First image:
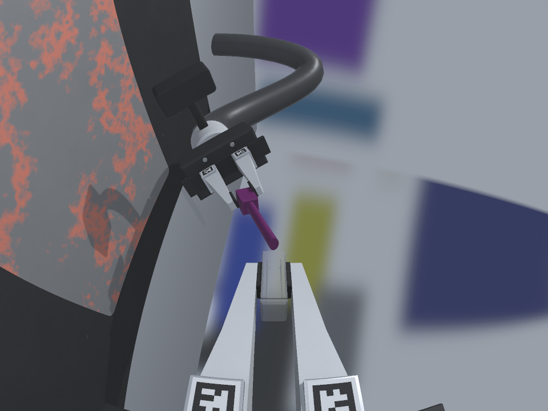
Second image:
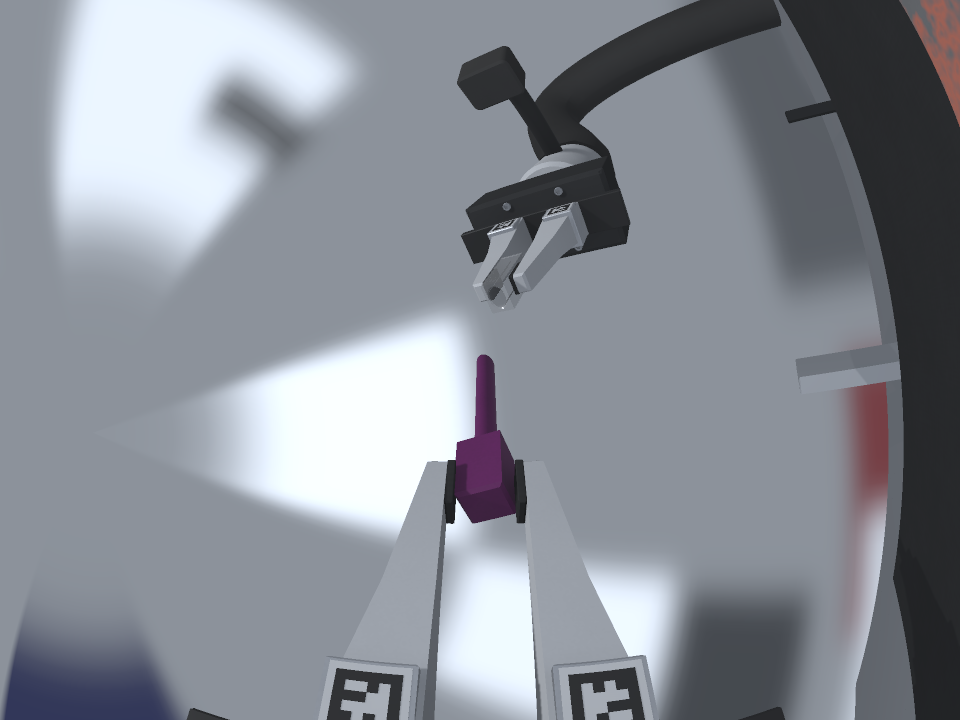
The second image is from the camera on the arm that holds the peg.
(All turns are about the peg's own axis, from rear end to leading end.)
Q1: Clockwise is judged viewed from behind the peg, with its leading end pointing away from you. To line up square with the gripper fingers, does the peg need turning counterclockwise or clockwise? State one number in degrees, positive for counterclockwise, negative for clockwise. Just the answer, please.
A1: -20
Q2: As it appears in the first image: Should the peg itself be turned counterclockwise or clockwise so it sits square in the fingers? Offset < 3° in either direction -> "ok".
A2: Counterclockwise
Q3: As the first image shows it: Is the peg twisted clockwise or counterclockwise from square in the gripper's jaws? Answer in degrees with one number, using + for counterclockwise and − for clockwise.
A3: -20
